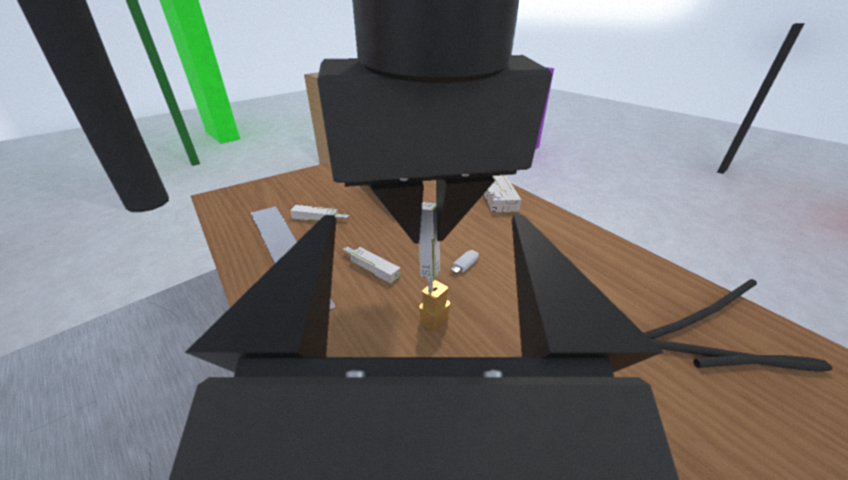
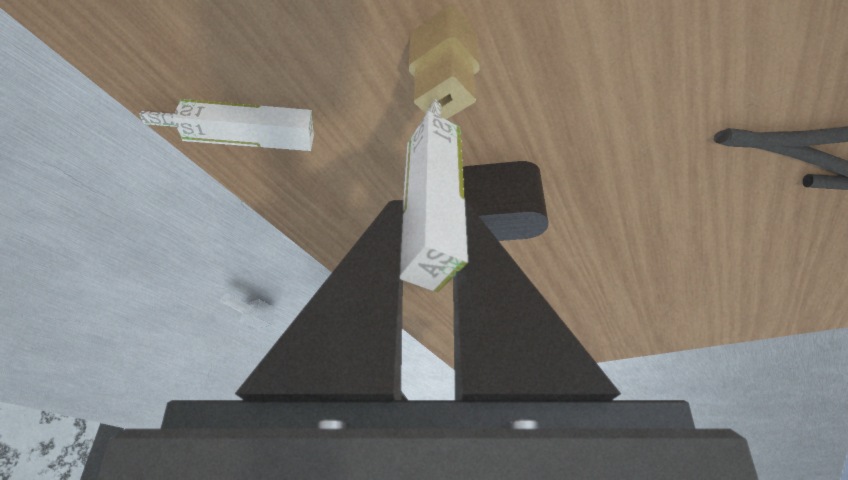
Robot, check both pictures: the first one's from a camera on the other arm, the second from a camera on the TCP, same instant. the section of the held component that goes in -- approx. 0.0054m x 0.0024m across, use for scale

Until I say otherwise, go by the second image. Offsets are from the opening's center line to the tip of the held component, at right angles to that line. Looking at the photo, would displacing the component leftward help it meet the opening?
No
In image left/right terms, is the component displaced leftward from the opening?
Yes
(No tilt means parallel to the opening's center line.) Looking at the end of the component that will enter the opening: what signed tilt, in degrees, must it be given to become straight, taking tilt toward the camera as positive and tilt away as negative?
9°
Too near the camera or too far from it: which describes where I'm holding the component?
Too far from it.
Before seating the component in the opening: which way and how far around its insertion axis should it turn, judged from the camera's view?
clockwise 21°
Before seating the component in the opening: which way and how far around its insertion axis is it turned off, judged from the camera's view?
counterclockwise 21°
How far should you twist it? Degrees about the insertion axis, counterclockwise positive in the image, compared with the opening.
-21
